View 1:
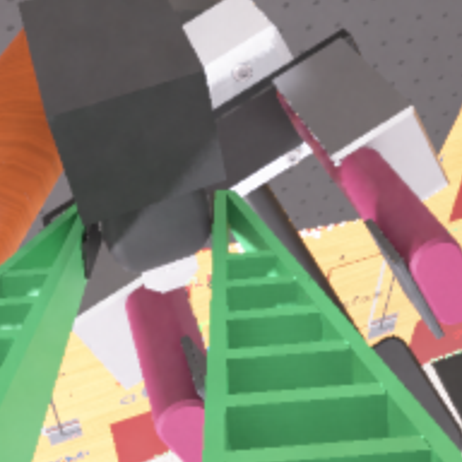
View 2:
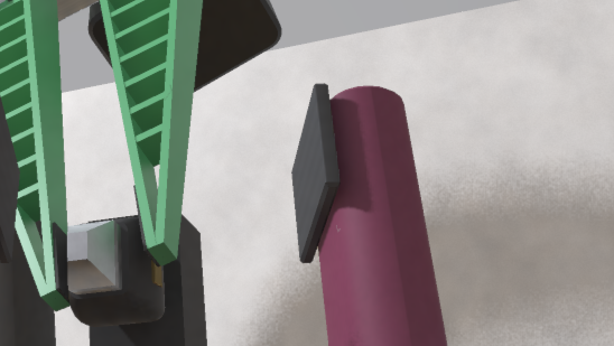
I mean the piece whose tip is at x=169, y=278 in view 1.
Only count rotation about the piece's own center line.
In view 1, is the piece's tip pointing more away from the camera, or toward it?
Away

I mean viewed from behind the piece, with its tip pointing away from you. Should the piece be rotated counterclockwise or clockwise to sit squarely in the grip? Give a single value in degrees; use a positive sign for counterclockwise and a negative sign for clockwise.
-16

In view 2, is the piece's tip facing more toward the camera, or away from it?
Toward
